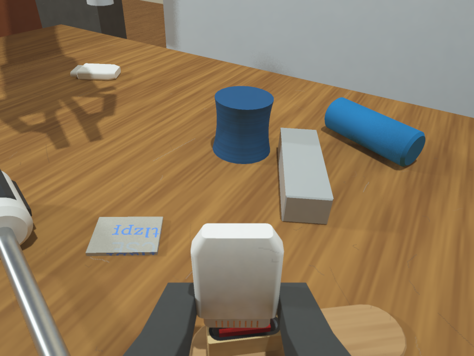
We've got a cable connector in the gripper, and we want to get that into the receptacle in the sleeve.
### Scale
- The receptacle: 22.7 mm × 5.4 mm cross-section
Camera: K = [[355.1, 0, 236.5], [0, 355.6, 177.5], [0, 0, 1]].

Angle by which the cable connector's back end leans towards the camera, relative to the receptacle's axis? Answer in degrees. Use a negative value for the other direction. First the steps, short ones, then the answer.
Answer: If it were straight, the cable connector would be seen about 32° from end-on
It's seen about 34° from end-on
Its back end leans 34 - 32 = 2° further from the camera, so its bottom points nearer to the camera
Answer: -2
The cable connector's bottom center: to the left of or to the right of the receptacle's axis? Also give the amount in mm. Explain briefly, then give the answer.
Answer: Bottom at (236, 321), receptacle at (245, 327)
Gap along the axis ≈ 3.9 mm
Pushed straight in, it lands at (236, 327)
Its miss has a component of 8.7 px to the left
Scale that way ≈ 2.91 px/mm
Offset = 8.7 / 2.91 = 3.0 mm
Answer: left, 3.0 mm
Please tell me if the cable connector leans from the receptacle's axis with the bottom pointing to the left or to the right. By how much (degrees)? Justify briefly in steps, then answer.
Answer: Bottom at (236, 321)
30 mm back along its center line: (237, 258)
If it were straight, that would be at (241, 261)
The difference has a component of 4.0 px to the left
At about 3.46 px/mm, that's 4.0 / 3.46 = 1.2 mm
Its back end leans asin(1.2 / 30) = 2° that way, so its bottom points to the right
Answer: right, 2°
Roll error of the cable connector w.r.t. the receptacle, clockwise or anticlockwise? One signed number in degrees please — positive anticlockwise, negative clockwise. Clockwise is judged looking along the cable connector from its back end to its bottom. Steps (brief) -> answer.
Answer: Across its bottom, its midline runs from (204, 321) to (269, 321)
Matched to the receptacle, that would run from (204, 325) to (268, 317)
So it's rolled about 8° clockwise
Answer: -8
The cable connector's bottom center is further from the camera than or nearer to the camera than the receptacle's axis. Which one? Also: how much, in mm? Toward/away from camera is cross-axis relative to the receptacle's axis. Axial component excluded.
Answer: nearer, 0.5 mm
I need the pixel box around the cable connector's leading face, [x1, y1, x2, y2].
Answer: [203, 314, 270, 328]
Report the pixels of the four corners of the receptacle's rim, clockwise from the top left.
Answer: (212, 323), (274, 316), (278, 330), (213, 338)
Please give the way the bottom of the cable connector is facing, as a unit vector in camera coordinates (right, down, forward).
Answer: [0.00, 0.83, 0.56]
